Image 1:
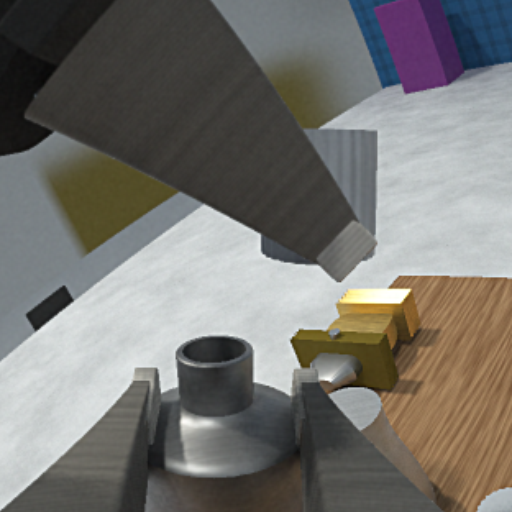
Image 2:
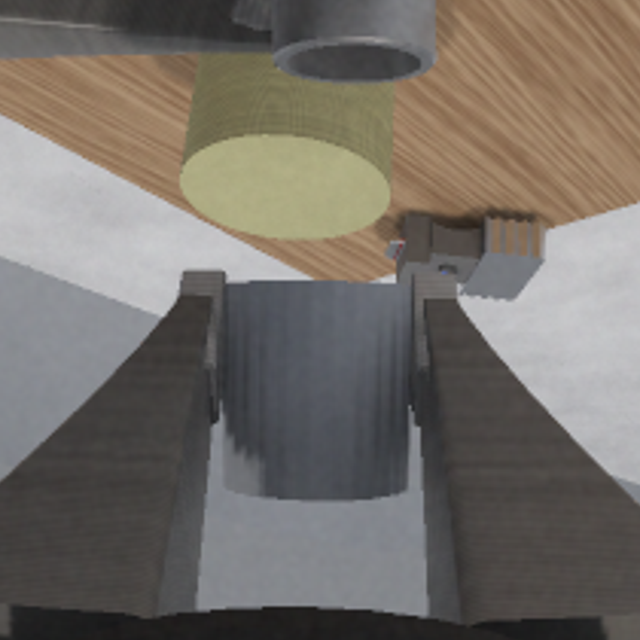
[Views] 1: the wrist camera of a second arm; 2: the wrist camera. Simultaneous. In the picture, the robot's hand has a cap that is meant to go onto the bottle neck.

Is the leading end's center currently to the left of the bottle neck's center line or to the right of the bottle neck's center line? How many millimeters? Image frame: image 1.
Right, 23 mm
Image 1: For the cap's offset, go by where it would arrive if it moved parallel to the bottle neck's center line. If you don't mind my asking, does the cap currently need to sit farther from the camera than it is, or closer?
farther
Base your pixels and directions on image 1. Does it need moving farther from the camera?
Yes.
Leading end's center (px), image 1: (317, 251)
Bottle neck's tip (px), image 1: (214, 349)
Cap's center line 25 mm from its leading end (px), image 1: (317, 134)
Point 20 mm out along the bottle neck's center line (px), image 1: (209, 265)
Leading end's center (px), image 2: (318, 285)
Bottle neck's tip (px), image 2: (354, 64)
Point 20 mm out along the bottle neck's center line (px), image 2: (353, 245)
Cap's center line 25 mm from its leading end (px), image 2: (315, 477)
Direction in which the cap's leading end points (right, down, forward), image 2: [0.01, -1.00, 0.07]
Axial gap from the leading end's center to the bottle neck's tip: 23 mm
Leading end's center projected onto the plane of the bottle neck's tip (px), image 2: (320, 111)
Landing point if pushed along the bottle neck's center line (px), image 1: (315, 349)
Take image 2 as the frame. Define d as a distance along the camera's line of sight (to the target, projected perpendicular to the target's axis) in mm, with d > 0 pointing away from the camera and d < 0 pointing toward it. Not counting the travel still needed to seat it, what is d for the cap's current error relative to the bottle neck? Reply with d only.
23
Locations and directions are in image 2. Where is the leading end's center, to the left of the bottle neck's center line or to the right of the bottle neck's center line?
Left
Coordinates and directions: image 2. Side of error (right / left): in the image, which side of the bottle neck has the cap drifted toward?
Left
